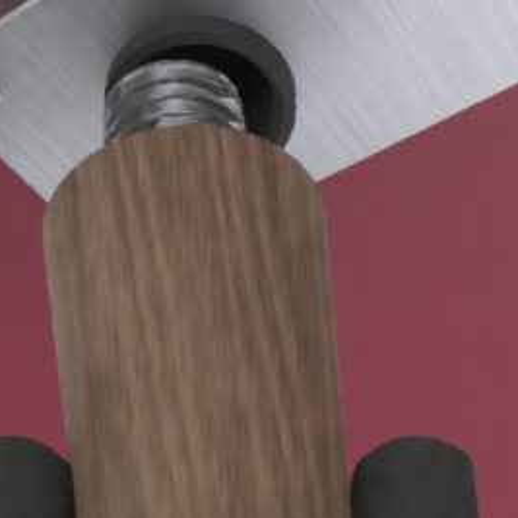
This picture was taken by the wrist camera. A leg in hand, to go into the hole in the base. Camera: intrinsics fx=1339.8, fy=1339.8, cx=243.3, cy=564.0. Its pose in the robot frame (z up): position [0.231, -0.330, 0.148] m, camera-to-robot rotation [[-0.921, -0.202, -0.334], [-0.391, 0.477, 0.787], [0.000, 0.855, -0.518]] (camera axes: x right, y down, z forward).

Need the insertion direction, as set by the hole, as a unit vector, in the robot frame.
[0.00, 0.00, -1.00]
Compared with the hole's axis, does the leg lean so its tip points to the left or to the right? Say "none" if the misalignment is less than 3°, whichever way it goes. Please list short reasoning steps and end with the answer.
Tip at (172, 114)
50 mm back along its center line: (211, 495)
If it were straight, that would be at (157, 487)
The difference has a component of 54.4 px to the right
At about 10.91 px/mm, that's 54.4 / 10.91 = 5.0 mm
Its rear end leans asin(5.0 / 50) = 6° that way, so its tip points to the left
=> Left
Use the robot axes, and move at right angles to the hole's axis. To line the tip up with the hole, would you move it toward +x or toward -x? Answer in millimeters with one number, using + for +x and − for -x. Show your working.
Move to the right ≈ 3.1 mm, along [-0.94, -0.33, 0.00]
Move further from the camera ≈ 0.8 mm, along [-0.33, 0.94, 0.00]
x: 3.1 × -0.94 + 0.8 × -0.33 = -3.2 mm
=> -3.2
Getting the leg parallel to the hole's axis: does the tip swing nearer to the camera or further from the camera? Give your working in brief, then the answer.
If it were straight, the leg would be seen about 40° from end-on
It's seen about 42° from end-on
Its rear end leans 42 - 40 = 2° further from the camera, so its tip points nearer to the camera
=> Further
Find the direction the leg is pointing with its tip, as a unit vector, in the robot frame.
[0.10, 0.01, -0.99]
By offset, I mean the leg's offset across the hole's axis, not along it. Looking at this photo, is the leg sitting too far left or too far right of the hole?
It's sitting too far left.
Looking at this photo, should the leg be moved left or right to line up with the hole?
It should be moved right.
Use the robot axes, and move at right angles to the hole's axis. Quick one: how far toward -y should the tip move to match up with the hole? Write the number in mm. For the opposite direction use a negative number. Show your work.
Move to the right ≈ 3.1 mm, along [-0.94, -0.33, 0.00]
Move further from the camera ≈ 0.8 mm, along [-0.33, 0.94, 0.00]
y: 3.1 × -0.33 + 0.8 × 0.94 = -0.3 mm
=> 0.3
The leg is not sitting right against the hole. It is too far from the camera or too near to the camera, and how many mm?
Too near to the camera, by 0.8 mm.
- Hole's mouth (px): (200, 113)
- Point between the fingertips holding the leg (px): (213, 477)
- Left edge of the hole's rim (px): (125, 109)
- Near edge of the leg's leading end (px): (174, 60)
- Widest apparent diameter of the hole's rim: 150 px
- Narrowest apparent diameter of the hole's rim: 120 px
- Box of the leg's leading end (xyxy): [107, 60, 237, 163]
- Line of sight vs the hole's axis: 40°
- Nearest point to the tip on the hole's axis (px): (200, 121)
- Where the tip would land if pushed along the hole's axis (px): (173, 106)
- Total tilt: 6°
